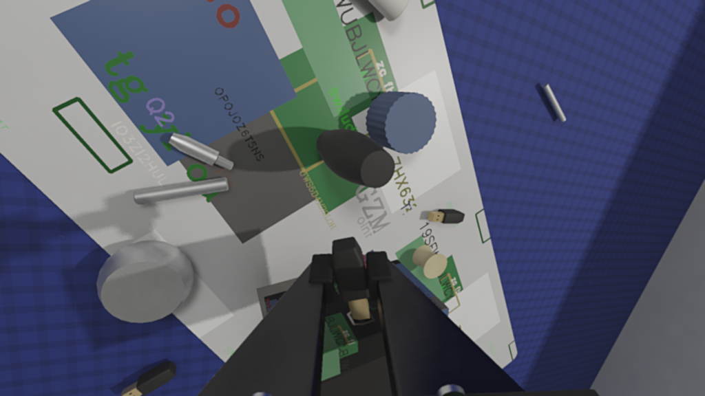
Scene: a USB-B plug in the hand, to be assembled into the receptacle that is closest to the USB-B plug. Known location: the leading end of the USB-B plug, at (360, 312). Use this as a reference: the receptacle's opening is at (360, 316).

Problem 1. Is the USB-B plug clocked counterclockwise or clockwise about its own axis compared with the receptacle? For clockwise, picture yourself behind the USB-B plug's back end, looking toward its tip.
clockwise
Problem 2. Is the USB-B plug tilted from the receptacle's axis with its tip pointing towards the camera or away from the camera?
away
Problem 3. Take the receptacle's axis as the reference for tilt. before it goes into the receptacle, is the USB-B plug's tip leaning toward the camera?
no
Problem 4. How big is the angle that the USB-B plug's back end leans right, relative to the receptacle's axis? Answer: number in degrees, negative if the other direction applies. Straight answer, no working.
-9
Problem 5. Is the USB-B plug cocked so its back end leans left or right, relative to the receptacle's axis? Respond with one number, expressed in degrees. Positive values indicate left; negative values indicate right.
9
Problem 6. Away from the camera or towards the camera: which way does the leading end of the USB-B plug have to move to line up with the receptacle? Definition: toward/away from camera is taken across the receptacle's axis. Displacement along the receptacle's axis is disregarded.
away
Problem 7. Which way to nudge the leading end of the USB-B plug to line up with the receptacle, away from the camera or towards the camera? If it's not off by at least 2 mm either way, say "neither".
away
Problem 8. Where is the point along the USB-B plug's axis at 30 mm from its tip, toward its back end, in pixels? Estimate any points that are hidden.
(346, 255)
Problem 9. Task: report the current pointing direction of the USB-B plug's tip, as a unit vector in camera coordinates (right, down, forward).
[0.21, 0.88, 0.43]
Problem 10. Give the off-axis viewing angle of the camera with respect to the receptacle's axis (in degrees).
47°
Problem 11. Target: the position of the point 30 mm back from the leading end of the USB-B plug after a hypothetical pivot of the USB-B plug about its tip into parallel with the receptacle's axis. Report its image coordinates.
(358, 251)
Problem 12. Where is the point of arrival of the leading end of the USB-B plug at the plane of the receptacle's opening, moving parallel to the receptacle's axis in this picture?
(360, 320)
